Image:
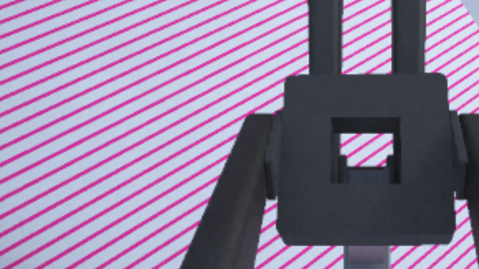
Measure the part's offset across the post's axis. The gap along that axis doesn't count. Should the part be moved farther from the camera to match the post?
No
